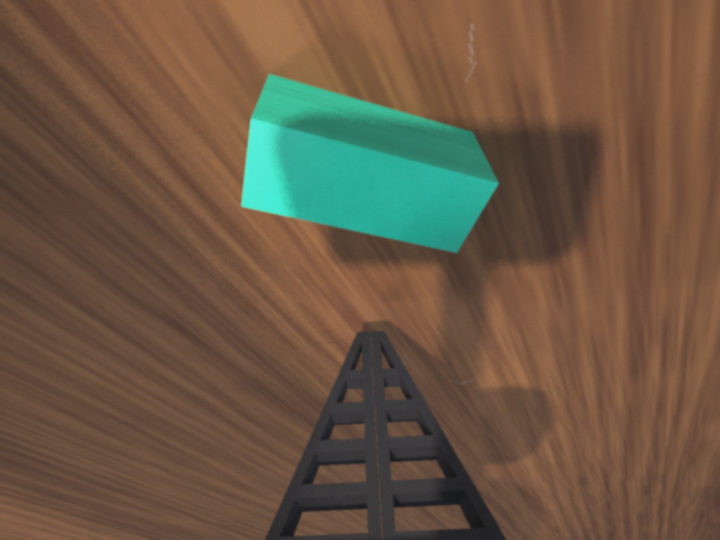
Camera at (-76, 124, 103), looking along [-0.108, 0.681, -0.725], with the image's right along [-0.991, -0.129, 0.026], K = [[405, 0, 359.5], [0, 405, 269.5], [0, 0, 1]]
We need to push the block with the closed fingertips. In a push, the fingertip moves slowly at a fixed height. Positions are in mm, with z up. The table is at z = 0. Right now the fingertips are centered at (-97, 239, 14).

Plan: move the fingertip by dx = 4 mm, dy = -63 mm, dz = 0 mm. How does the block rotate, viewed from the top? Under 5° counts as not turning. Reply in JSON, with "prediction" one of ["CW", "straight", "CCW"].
{"prediction": "CCW"}

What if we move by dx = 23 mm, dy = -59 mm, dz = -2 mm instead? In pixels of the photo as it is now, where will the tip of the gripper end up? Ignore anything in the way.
(317, 181)

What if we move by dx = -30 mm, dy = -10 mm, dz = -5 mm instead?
(457, 312)

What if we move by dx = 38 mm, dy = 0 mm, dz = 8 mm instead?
(258, 348)

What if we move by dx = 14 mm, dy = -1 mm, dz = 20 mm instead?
(330, 379)

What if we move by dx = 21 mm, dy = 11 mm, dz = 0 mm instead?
(309, 349)

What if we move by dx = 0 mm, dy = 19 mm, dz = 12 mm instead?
(364, 391)
